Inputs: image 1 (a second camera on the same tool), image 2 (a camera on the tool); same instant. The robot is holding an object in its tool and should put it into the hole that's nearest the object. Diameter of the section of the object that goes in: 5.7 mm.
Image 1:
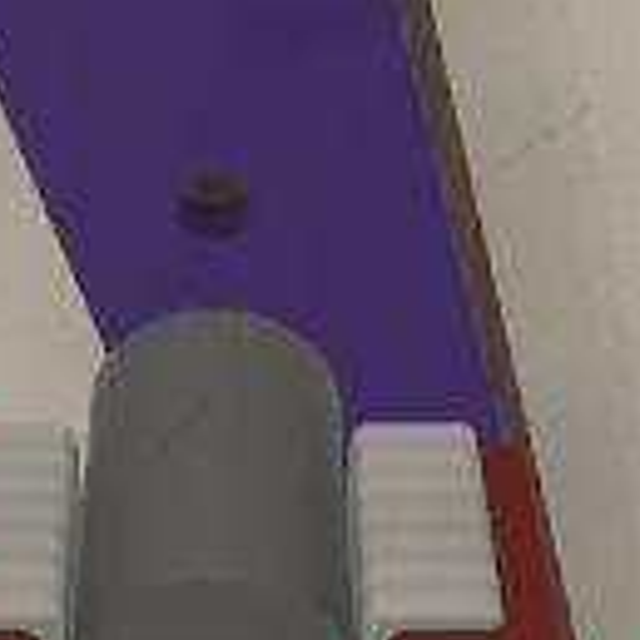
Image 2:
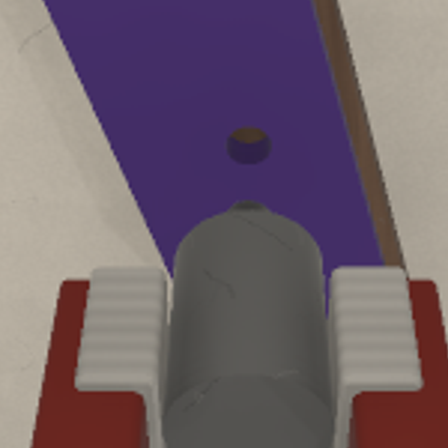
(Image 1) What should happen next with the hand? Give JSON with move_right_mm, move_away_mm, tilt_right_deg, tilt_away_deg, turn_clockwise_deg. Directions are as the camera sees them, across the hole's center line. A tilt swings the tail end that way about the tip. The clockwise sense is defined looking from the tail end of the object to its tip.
{"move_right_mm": -0.1, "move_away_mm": 0.0, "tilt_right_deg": 0, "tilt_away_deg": 0, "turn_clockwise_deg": 0}
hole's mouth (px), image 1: [213, 209]
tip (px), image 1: [214, 327]
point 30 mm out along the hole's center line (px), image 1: [213, 475]
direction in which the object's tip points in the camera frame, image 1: [0.00, -0.70, 0.72]
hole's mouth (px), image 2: [248, 146]
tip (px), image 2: [248, 218]
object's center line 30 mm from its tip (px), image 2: [248, 410]
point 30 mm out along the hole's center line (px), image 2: [248, 307]
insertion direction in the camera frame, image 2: [0.00, -0.70, 0.71]
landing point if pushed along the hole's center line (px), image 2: [248, 146]
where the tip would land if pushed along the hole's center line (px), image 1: [214, 208]
